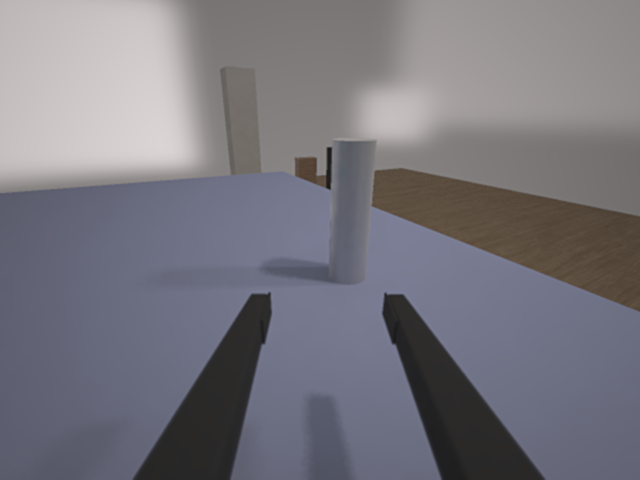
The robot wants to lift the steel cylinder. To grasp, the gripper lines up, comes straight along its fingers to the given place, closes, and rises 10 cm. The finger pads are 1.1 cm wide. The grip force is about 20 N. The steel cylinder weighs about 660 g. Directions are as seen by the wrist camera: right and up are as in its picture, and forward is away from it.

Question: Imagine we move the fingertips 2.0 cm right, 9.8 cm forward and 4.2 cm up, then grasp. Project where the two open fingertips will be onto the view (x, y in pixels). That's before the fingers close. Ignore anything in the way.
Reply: (320, 216) and (381, 217)

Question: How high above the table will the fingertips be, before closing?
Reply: 5.7 cm

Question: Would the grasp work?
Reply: No.

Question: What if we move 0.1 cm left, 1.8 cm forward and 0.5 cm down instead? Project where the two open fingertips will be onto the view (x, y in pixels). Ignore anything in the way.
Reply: (275, 306) and (372, 306)

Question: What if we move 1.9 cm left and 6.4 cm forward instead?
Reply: (257, 280) and (330, 280)

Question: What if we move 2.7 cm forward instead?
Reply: (280, 291) and (371, 291)

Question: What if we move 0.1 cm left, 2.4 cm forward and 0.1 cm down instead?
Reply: (277, 293) and (369, 294)

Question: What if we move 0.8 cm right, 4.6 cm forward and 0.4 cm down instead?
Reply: (299, 293) and (380, 293)

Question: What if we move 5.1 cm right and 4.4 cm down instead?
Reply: (399, 413) and (509, 413)

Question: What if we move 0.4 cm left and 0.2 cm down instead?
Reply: (262, 308) and (374, 308)
